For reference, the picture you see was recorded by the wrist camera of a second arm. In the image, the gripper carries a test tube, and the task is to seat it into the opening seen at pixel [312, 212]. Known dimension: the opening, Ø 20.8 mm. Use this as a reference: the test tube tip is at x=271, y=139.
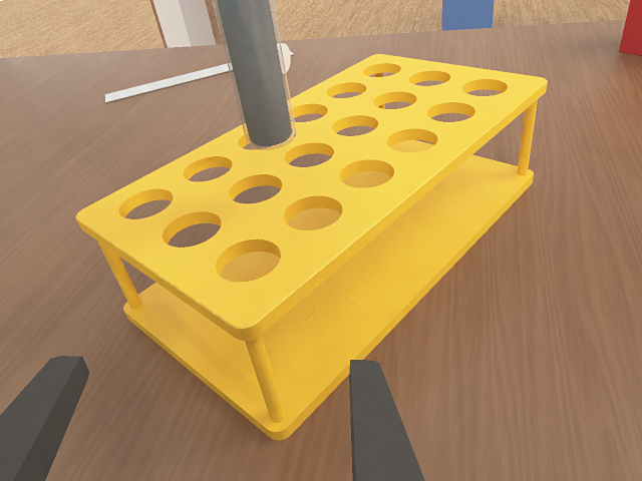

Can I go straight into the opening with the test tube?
Not yet. Shift the test tube 9 mm right and 10 mm to the near side. Then guide it straight in.
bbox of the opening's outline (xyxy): [283, 196, 342, 230]
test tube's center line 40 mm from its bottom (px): x=245, y=11
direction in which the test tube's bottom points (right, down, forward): [0.13, 0.78, 0.61]
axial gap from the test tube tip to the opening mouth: 25 mm
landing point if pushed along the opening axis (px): x=284, y=201
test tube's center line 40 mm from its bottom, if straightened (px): x=245, y=11
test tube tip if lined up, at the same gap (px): x=302, y=147
